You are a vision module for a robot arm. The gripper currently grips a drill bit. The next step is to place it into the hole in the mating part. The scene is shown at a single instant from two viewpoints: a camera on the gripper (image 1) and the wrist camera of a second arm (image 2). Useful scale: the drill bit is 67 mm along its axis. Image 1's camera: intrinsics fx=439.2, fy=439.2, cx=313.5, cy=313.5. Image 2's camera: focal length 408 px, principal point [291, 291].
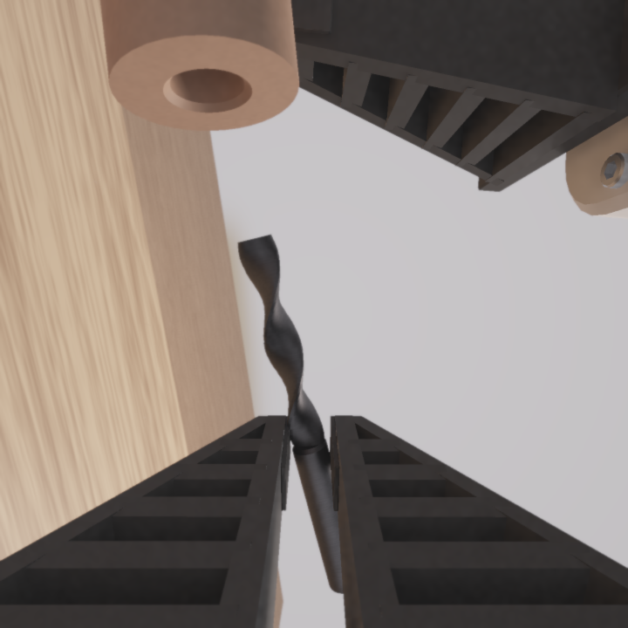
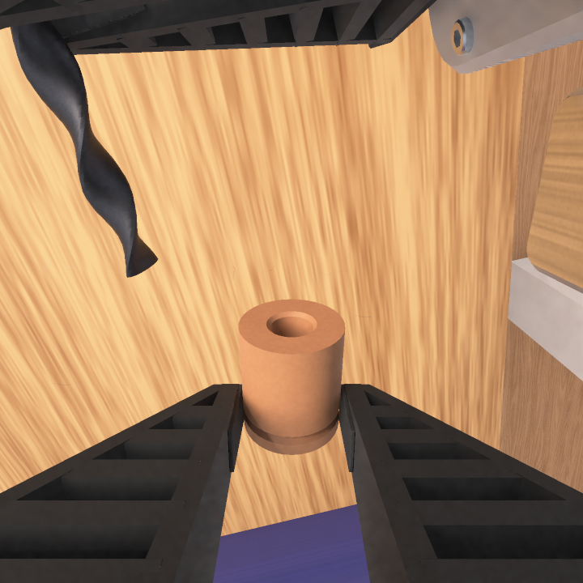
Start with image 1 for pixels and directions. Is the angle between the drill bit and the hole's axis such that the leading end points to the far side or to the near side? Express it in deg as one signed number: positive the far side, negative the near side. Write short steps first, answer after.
If it were straight, the drill bit would be seen about 80° from end-on
It's seen about 90° from end-on
Its tail end leans 90 - 80 = 10° to the far side, so its leading end points to the near side
Answer: -10
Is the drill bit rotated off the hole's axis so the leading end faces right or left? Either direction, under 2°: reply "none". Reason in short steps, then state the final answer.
Leading end at [254, 238]
50 mm back along its center line: [325, 507]
If it were straight, that would be at [286, 546]
The difference has a component of 46.6 px right
At about 5.81 px/mm, that's 46.6 / 5.81 = 8.0 mm
Its tail end leans asin(8.0 / 50) = 9° that way, so its leading end points left
Answer: Left
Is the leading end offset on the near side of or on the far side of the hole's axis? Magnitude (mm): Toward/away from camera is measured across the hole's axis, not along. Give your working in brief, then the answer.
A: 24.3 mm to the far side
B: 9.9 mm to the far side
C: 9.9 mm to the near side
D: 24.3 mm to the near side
Image 1: leading end at [254, 238], hole at [208, 92]
Image 2: leading end at [142, 267], hole at [291, 323]
Let g be the gap along the axis, d the offset away from image 1's camera, and s the offset to the right in image 1
s ≈ 3.8 mm
In image 1 it looks 20.9 mm out along the axis: 0.89 g + 0.45 d - 0.02 s = 20.9
In image 2 it looks -24.5 mm across the axis (right is positive): -0.99 d - 0.11 s = -24.5
Solving: g = 11.3 mm, d = 24.3 mm
Answer: A
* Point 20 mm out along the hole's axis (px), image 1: [228, 283]
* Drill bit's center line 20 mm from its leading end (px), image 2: [86, 144]
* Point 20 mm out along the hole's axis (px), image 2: [292, 213]
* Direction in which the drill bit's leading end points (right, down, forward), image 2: [0.18, 0.81, 0.55]
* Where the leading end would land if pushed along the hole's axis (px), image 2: [152, 326]
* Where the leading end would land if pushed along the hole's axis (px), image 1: [247, 168]
